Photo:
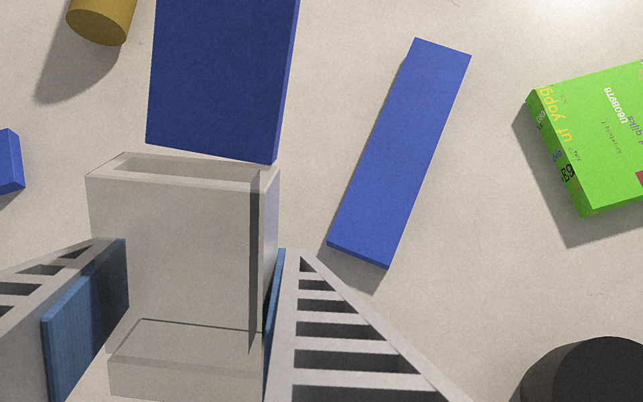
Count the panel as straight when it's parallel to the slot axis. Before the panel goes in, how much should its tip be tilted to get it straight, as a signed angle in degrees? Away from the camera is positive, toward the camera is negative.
+5.4°
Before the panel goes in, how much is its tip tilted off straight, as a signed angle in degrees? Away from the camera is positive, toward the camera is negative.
-5.4°
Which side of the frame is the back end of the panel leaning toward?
Right
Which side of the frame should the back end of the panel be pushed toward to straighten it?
Left
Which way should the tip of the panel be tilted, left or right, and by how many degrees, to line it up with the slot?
Right, 7.5 degrees
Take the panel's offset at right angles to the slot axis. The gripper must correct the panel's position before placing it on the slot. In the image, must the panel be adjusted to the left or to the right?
To the left
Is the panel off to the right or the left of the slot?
It's off to the right.
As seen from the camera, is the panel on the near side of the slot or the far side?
far
